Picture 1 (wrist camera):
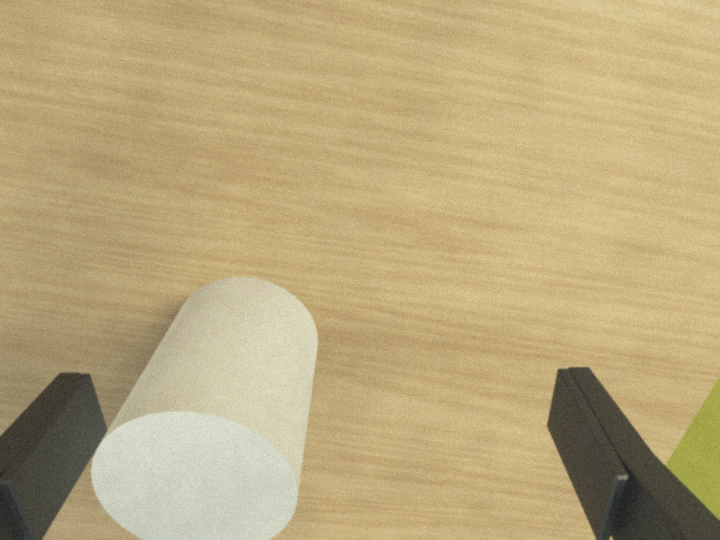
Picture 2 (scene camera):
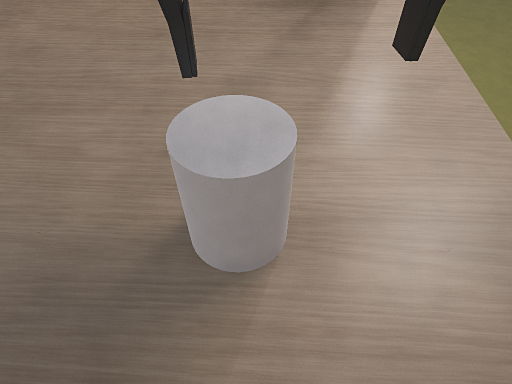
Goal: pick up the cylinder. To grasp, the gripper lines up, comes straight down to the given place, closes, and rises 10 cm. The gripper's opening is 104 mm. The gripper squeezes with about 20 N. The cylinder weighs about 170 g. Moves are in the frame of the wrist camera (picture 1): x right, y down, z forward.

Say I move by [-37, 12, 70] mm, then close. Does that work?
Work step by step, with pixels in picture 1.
Open fingertips: [93, 386] and [377, 383]
Their height above the table: 26 mm
Way in: clear.
The fingers overlap it by 48 mm from their tips.
Width at the pads: 56 mm
Once gripped, the pads press on it head-on.
Weight: about 170 g
Center of mass: [226, 400], 2 mm horizontally from the middle of where it's gripped
The pads can hold that.
Answer: Yes.

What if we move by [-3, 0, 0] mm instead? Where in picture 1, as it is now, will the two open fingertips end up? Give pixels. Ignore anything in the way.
[88, 400] and [539, 395]

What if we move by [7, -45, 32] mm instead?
[178, 221] and [534, 216]

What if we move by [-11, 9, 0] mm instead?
[52, 440] and [502, 436]

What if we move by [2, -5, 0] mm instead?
[107, 380] and [558, 375]
